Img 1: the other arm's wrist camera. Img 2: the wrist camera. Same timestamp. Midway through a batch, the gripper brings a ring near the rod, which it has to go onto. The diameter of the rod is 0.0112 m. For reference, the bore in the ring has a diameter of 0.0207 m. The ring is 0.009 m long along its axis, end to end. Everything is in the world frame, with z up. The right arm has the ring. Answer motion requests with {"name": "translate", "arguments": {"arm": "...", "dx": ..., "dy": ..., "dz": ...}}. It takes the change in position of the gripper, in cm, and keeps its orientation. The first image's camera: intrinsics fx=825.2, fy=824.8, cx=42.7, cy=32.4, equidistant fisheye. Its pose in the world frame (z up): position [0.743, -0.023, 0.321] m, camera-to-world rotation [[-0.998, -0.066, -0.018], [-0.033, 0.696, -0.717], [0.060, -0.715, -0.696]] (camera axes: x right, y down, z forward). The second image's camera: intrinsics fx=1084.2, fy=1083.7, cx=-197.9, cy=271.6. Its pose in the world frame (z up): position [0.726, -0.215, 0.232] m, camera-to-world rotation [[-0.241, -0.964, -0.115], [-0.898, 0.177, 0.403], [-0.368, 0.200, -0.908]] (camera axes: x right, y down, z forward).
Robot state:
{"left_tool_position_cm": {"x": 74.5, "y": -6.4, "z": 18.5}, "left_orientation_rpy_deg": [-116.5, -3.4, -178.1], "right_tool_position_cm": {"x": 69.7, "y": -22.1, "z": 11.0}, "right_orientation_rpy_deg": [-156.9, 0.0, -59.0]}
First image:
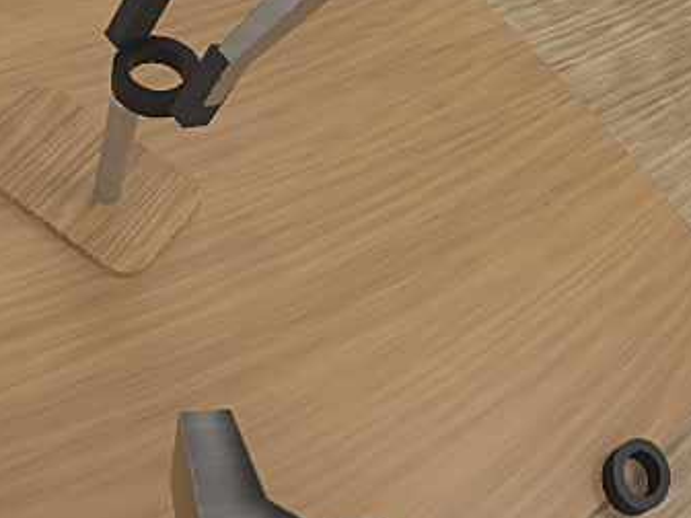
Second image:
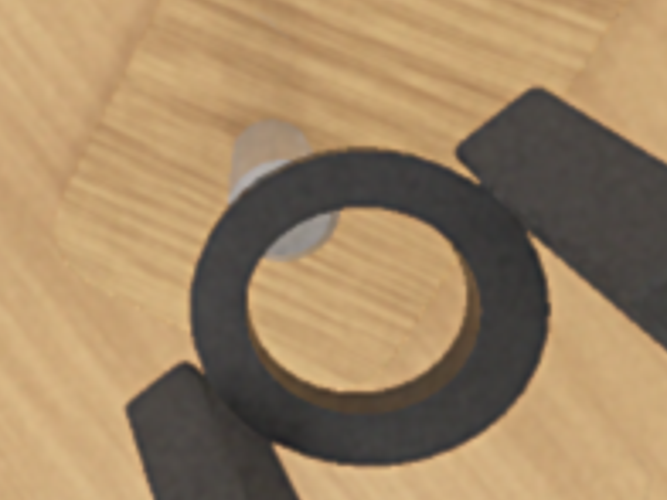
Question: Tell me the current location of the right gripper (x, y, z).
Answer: {"x": 69.7, "y": -22.1, "z": 11.0}
